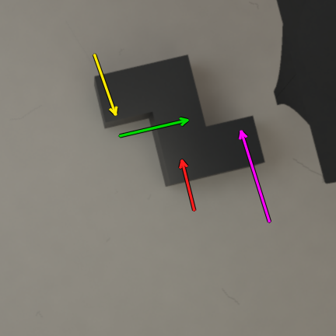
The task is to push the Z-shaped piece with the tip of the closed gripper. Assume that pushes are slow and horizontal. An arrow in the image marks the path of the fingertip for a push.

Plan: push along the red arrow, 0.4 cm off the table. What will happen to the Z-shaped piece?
It slides along with almost no turn.
